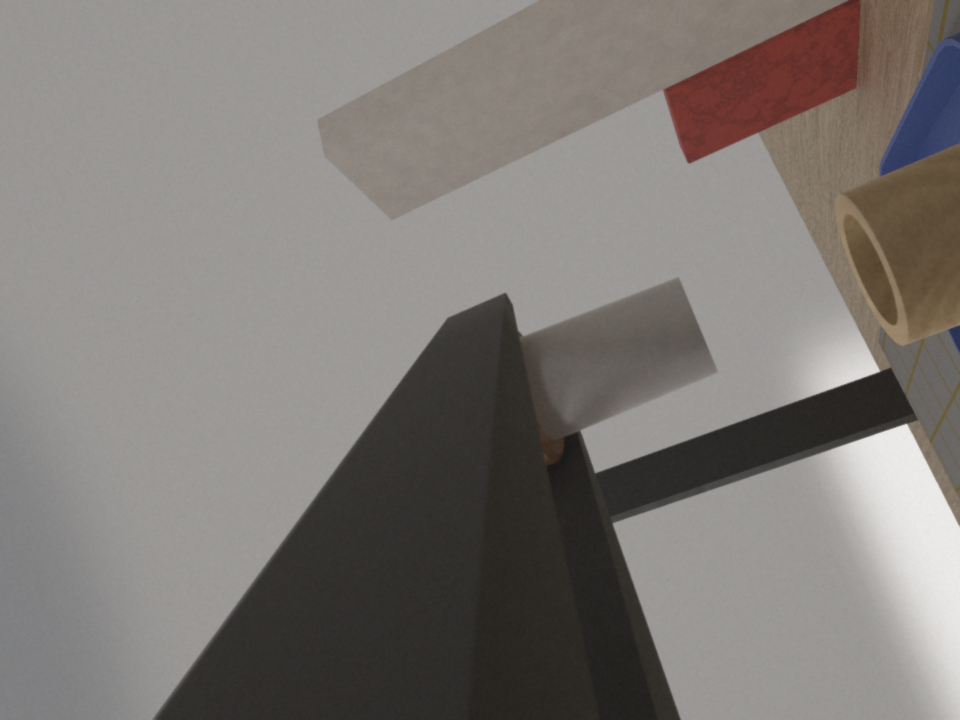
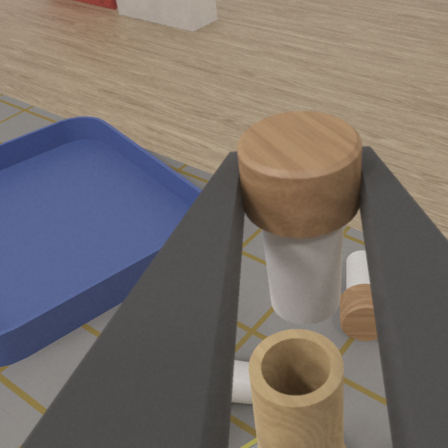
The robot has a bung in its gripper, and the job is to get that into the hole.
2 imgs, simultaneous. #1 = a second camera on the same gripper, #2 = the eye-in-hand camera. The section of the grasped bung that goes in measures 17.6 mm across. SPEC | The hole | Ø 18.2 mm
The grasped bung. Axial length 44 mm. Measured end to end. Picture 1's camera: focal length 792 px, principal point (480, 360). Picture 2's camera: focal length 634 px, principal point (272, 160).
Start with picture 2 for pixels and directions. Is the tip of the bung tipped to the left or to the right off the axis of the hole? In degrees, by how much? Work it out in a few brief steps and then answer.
Tip at (305, 298)
30 mm back along its center line: (301, 195)
If it were straight, that would be at (301, 195)
The difference has a component of 0.0 px to the right
At about 4.8 px/mm, that's 0.0 / 4.8 = 0.0 mm
Its back end leans asin(0.0 / 30) = 0° that way
=> 0°
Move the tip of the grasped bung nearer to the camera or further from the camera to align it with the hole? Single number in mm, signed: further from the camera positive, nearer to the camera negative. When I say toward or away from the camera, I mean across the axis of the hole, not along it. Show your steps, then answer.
Picture 2: tip at (305, 298), hole at (295, 365)
Picture 1: tip at (698, 324), hole at (869, 269)
Let g be the gap along the axis, d the offset away from picture 2's camera, and s the offset to the right in picture 2
s ≈ 3.2 mm
In picture 2 it looks 14.9 mm out along the axis: 0.63 g + 0.78 d - 0.01 s = 14.9
In picture 1 it looks 24.9 mm out along the axis: 0.98 g + 0.16 d - 0.11 s = 24.9
Solving: g = 26.1 mm, d = -1.9 mm
=> 1.9
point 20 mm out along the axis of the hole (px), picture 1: (739, 320)
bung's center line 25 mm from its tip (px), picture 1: (551, 383)
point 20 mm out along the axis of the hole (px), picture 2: (292, 311)
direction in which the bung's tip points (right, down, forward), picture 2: [0.06, 0.84, 0.55]
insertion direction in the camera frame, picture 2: [0.06, 0.84, 0.55]
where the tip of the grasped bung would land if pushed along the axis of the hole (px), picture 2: (308, 370)
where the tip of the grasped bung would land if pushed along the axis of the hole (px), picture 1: (869, 257)
